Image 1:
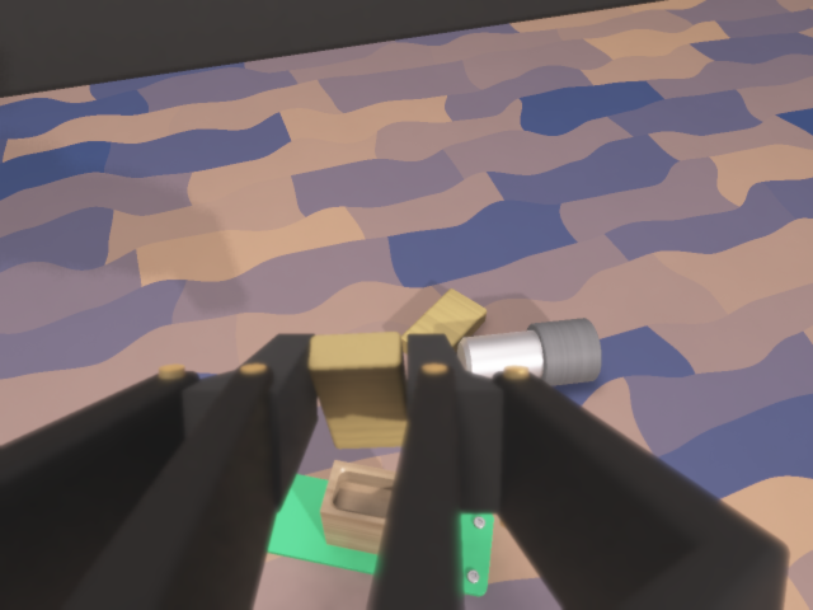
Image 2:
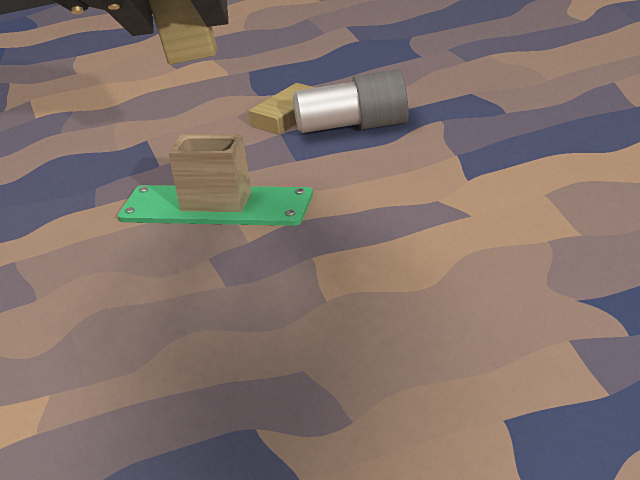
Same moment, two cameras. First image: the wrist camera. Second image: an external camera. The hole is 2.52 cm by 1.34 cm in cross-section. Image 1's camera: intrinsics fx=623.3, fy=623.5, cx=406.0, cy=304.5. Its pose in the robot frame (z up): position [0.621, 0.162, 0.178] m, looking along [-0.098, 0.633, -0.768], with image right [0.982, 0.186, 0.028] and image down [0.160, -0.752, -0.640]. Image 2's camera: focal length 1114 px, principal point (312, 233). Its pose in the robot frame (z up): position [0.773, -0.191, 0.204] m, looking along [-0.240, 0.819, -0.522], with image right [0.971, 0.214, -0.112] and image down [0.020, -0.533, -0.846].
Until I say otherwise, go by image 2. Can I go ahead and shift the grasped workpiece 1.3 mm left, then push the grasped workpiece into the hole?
Not yet. Tilt the grasped workpiece's top 6° right and 2° towards the camera, pivoting on its bottom. Roll it 11° clockwise, as seen from its top. Then make that move, and guide it straight in.
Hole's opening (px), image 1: (371, 493)
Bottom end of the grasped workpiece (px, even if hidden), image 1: (373, 432)
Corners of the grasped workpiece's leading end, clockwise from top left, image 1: (338, 419), (410, 416), (410, 445), (335, 448)
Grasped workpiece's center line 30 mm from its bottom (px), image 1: (359, 372)
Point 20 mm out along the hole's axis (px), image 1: (370, 467)
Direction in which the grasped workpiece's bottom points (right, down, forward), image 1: [0.08, 0.65, 0.76]
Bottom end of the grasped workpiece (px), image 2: (192, 56)
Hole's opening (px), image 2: (205, 143)
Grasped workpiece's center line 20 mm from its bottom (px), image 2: (180, 14)
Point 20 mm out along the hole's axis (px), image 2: (198, 104)
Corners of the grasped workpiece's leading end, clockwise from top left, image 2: (171, 57), (216, 48), (214, 56), (168, 64)
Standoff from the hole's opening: 43.5 mm
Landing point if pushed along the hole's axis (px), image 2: (208, 143)
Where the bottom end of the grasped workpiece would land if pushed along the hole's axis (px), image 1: (375, 494)

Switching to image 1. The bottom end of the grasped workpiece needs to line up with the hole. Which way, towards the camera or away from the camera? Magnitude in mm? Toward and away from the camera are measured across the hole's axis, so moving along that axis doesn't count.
Away, 0.4 mm

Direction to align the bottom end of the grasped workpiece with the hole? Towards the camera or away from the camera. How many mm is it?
Away, 0.4 mm
